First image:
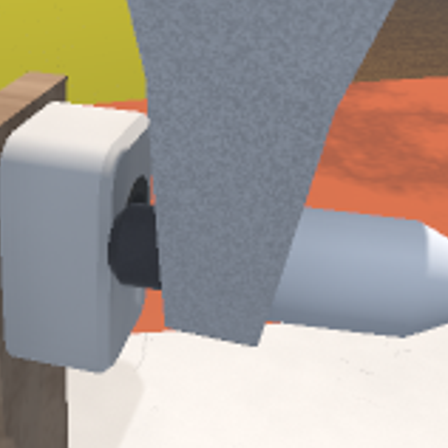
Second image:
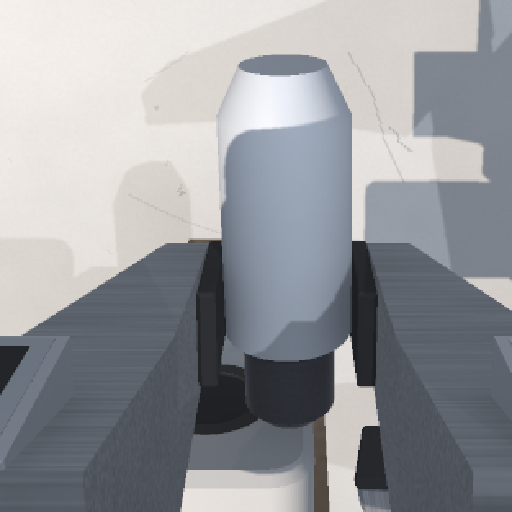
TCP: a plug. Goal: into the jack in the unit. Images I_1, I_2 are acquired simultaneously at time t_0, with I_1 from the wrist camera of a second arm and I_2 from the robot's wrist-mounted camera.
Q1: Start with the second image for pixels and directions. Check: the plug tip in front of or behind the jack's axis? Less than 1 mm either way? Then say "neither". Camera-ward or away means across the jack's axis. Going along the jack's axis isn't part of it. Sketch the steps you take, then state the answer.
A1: The second image: tip at (290, 409), jack at (210, 397)
The first image: tip at (115, 242), jack at (134, 229)
Let g be the gap along the axis, d the offset away from the second image's camera, and s the offset to the right in the second image
s ≈ 12.1 mm
In the second image it looks -2.4 mm out along the axis: 0.84 g + 0.55 d - 0.03 s = -2.4
In the first image it looks 2.4 mm across the axis (down is positive): 0.86 d + 0.5 s = 2.4
Solving: g = 0.4 mm, d = -4.2 mm
Answer: in front

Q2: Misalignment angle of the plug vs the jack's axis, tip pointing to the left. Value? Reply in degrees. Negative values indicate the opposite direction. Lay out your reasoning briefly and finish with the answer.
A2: Tip at (290, 409)
50 mm back along its center line: (283, 88)
If it were straight, that would be at (289, 86)
The difference has a component of 6.8 px to the left
At about 7.46 px/mm, that's 6.8 / 7.46 = 0.9 mm
Its tail end leans asin(0.9 / 50) = 1° that way, so its tip points to the right
Answer: -1

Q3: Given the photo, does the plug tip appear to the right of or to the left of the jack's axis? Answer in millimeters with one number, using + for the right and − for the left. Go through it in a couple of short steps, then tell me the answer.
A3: Tip at (290, 409), jack at (210, 397)
Gap along the axis ≈ 0.3 mm
Pushed straight in, it lands at (290, 410)
Its miss has a component of 79.5 px to the right
Scale that way ≈ 6.59 px/mm
Offset = 79.5 / 6.59 = 12.1 mm
Answer: 12.1
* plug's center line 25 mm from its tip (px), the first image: (273, 262)
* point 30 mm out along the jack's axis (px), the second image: (205, 216)
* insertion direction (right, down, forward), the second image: [0.00, 0.96, 0.28]
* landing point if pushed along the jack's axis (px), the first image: (114, 241)

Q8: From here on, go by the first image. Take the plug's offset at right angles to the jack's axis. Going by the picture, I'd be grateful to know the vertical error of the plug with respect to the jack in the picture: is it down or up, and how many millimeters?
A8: Down, 2.5 mm
